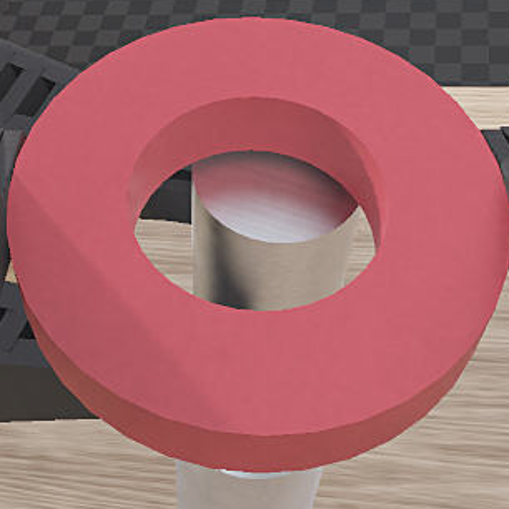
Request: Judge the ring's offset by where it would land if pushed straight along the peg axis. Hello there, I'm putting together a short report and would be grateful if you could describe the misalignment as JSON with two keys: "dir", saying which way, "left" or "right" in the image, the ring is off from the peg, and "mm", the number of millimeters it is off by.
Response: {"dir": "left", "mm": 1.6}

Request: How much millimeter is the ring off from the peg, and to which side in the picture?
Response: 1.6 mm to the left

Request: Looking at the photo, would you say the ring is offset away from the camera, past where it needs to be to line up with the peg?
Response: No

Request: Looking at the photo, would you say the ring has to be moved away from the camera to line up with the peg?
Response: Yes

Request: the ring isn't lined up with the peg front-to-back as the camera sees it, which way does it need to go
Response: back, away from the camera
